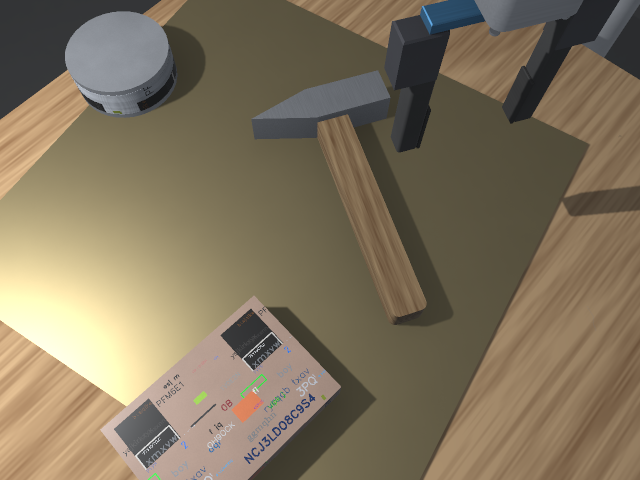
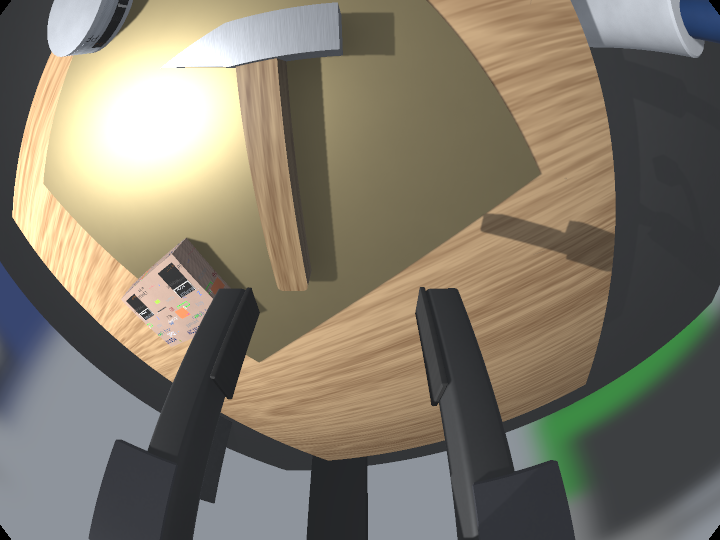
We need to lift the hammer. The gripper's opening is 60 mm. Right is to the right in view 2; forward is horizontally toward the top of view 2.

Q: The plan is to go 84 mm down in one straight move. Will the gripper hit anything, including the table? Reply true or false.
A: false
